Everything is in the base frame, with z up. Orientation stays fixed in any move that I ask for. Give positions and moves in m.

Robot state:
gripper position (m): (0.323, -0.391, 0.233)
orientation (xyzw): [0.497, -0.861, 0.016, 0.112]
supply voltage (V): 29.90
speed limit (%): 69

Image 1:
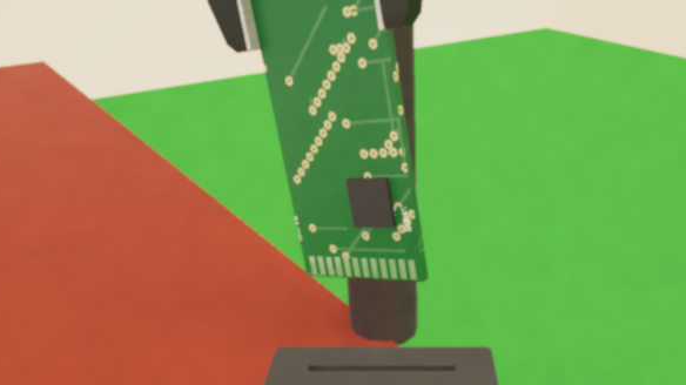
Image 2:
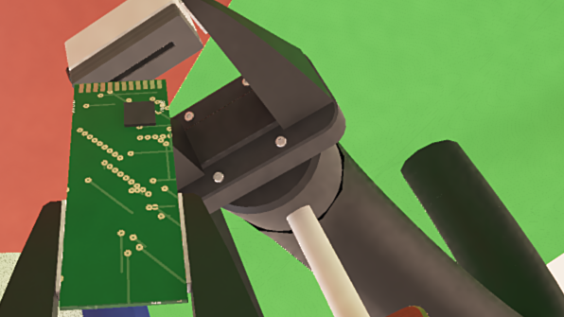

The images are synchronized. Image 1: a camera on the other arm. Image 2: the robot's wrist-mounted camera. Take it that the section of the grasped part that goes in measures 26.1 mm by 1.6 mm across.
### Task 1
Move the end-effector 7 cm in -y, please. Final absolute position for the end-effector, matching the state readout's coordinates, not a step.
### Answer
(0.323, -0.461, 0.233)
